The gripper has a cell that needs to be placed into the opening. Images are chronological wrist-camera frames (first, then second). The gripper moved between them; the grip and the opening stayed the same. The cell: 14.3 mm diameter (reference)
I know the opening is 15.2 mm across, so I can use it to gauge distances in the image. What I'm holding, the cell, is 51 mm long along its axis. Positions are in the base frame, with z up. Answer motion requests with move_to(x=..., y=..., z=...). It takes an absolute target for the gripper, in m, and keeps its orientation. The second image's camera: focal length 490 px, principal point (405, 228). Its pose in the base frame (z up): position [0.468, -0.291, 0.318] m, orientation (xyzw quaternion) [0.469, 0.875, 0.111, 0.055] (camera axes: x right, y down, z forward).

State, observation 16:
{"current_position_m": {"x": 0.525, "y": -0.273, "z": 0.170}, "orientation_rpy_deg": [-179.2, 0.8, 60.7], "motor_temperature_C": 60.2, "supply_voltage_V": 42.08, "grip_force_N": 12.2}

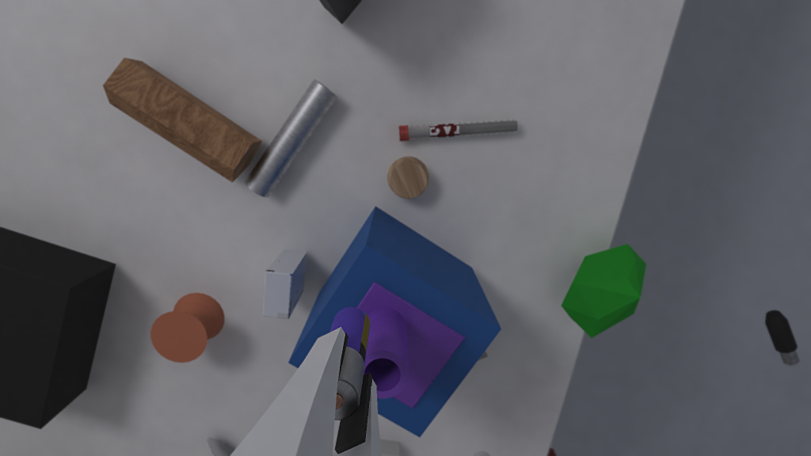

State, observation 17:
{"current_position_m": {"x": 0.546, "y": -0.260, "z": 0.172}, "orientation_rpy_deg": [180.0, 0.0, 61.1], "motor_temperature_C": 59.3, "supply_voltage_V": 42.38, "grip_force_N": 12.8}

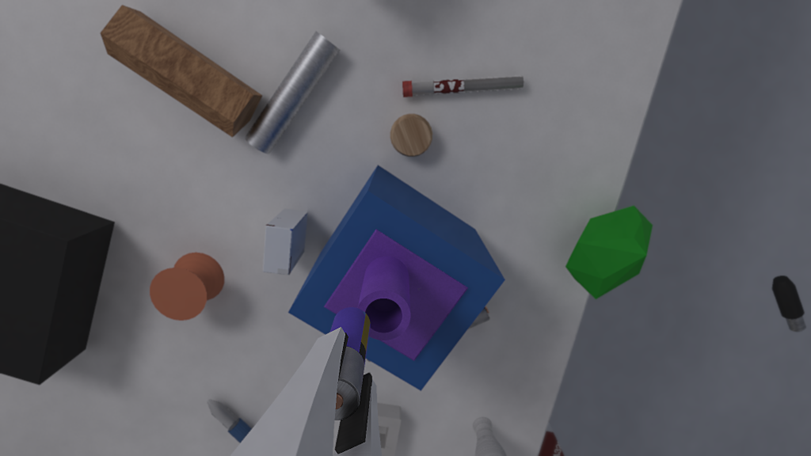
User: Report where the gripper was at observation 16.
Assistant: {"x": 0.525, "y": -0.273, "z": 0.170}

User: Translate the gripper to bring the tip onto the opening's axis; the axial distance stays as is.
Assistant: move_to(x=0.540, y=-0.250, z=0.172)

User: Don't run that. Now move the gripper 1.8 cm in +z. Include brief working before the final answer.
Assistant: Now at {"x": 0.546, "y": -0.260, "z": 0.172}
Move by {"x": 0.000, "y": 0.000, "z": 0.018}
x: 0.546 + 0.000 = 0.546
y: -0.260 + 0.000 = -0.260
z: 0.172 + 0.018 = 0.190
So: move_to(x=0.546, y=-0.260, z=0.190)
